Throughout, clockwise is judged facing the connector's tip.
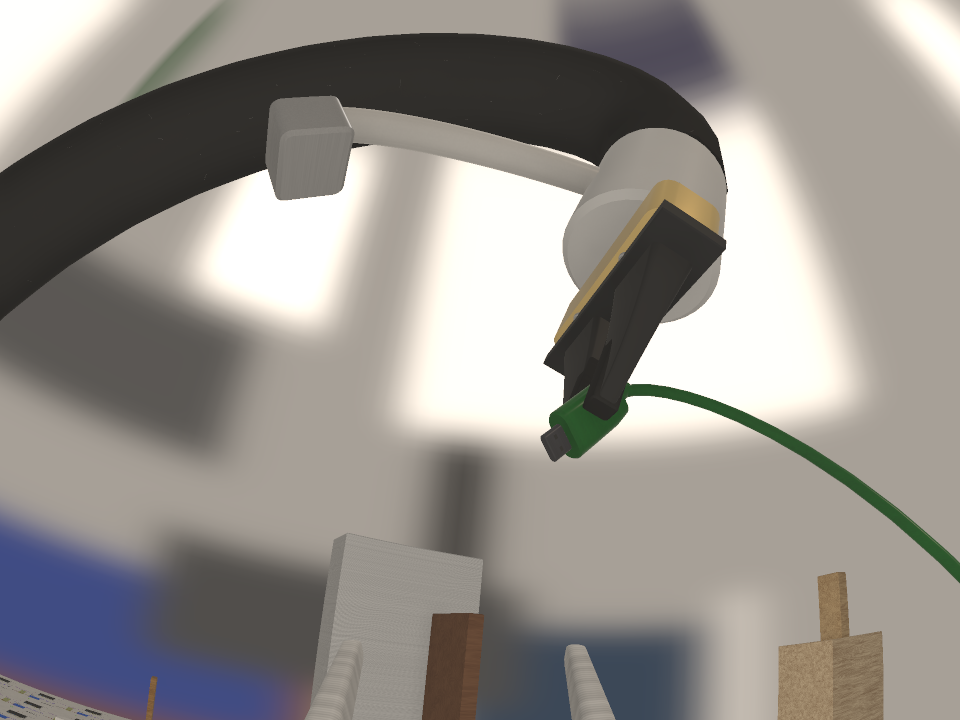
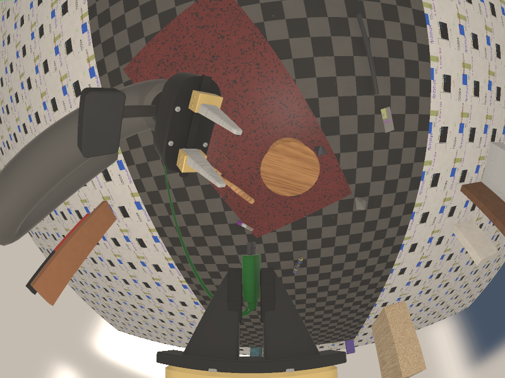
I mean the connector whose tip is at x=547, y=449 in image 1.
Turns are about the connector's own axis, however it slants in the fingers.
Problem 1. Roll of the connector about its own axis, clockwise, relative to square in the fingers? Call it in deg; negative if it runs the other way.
22
